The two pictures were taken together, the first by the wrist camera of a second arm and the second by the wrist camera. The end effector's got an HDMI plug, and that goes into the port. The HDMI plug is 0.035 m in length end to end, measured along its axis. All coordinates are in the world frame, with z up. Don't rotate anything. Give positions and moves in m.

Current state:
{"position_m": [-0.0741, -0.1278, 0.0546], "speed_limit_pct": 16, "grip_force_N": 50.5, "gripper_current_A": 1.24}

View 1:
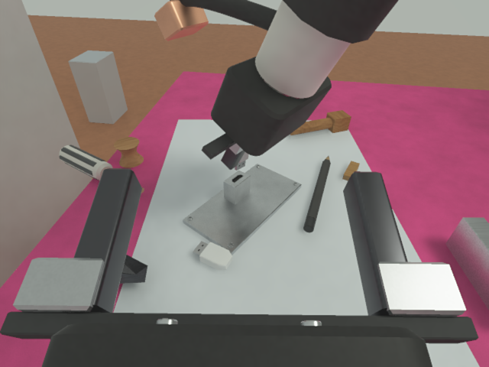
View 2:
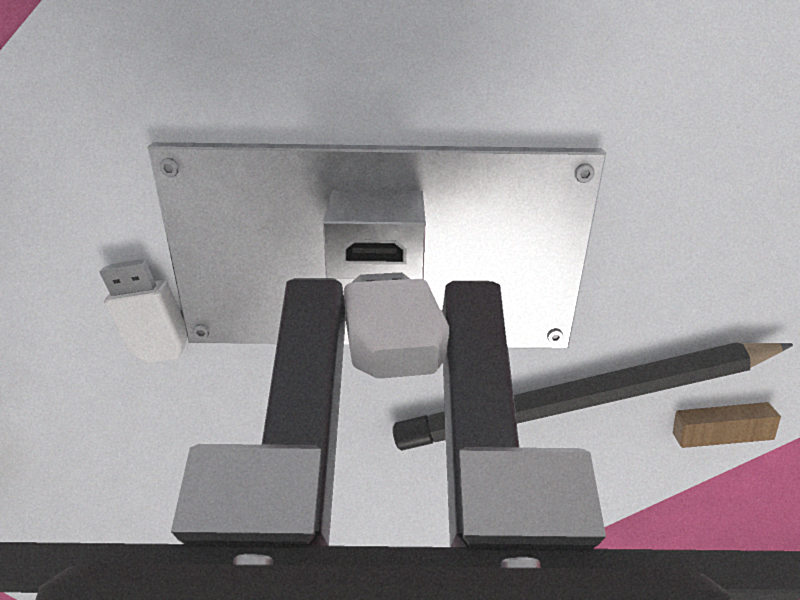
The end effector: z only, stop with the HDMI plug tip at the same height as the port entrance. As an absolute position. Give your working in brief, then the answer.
Now at [-0.0741, -0.1278, 0.0546]
Move by [0.0000, 0.0000, -0.0133]
x: -0.0741 + 0.0000 = -0.0741
y: -0.1278 + 0.0000 = -0.1278
z: 0.0546 - 0.0133 = 0.0413
So: [-0.0741, -0.1278, 0.0413]
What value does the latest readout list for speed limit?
16%
